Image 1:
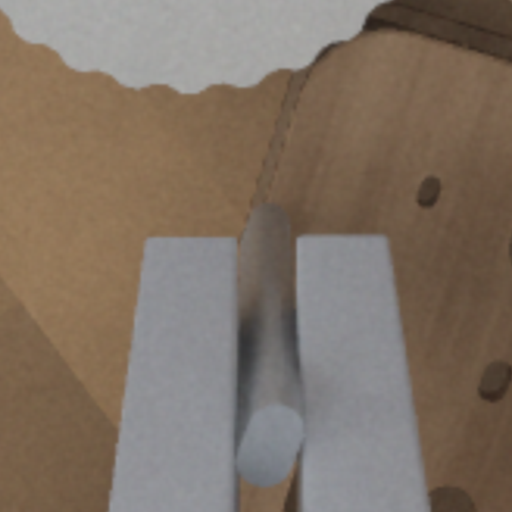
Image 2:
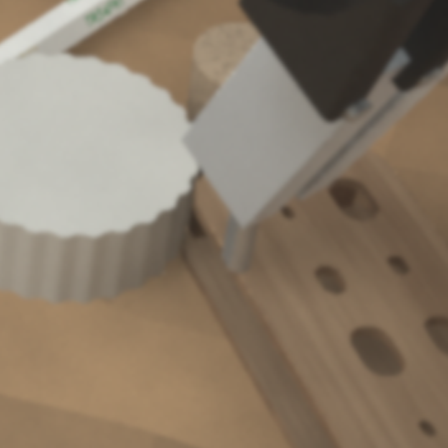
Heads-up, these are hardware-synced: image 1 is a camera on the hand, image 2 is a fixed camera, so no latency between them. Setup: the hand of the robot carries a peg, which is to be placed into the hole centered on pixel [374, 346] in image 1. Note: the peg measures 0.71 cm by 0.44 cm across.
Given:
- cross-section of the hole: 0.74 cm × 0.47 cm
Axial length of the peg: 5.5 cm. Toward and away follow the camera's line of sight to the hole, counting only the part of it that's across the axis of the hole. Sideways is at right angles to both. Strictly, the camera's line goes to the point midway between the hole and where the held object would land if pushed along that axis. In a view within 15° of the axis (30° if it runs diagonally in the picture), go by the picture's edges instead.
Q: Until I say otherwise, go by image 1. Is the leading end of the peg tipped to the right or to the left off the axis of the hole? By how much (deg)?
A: 0 degrees
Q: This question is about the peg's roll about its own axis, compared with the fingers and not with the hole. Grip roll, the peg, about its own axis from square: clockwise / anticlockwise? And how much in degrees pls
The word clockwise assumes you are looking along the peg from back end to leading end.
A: 20 degrees clockwise
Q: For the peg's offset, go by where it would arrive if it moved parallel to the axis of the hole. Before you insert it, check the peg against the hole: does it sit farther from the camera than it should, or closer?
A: Closer
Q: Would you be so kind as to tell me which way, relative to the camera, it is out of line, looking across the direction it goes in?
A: Toward the camera
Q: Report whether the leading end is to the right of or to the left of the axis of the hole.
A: left
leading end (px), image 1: [264, 233]
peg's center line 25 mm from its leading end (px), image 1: [266, 313]
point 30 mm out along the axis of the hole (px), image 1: [397, 467]
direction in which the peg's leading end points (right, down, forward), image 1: [-0.01, -0.26, 0.96]
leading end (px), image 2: [235, 260]
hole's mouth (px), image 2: [331, 279]
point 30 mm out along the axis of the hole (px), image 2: [360, 168]
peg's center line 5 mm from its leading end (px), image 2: [239, 242]
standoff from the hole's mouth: 0.02 cm
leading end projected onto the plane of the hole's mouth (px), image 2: [235, 261]
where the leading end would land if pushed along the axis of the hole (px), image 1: [264, 232]
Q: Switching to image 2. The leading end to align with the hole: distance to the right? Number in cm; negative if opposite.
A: 1.82
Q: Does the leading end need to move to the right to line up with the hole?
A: yes
